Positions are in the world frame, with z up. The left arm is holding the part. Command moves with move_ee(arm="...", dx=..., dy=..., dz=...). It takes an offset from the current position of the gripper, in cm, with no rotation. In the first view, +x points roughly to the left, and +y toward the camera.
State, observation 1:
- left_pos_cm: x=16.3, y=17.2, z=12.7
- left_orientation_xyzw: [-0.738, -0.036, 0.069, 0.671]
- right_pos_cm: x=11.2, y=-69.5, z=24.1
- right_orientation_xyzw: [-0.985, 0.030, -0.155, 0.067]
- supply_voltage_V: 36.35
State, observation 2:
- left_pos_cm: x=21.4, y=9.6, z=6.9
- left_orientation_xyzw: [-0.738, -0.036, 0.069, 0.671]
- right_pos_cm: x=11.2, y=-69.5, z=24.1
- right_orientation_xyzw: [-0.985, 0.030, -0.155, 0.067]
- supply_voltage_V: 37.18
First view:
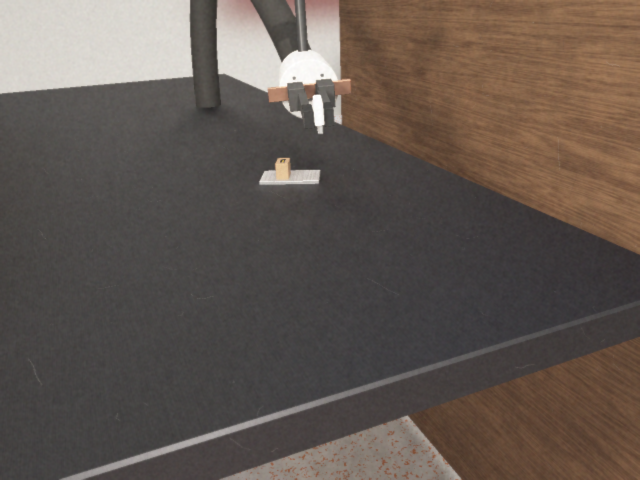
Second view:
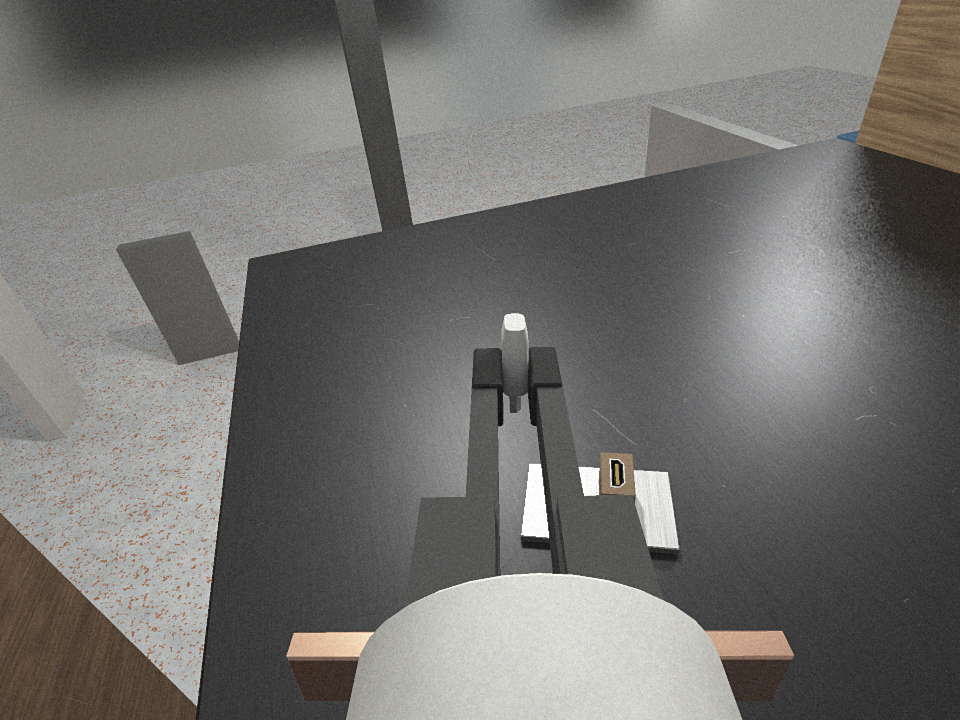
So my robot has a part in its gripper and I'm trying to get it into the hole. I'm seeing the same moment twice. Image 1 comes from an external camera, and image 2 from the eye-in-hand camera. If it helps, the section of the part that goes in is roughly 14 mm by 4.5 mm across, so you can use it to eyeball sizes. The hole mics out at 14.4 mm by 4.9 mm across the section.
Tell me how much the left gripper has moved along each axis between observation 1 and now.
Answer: x=5.1, y=-7.6, z=-5.8
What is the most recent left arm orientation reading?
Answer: [-0.738, -0.036, 0.069, 0.671]
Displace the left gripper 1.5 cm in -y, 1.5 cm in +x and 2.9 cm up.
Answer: move_ee(arm="left", dx=1.5, dy=-1.5, dz=2.9)
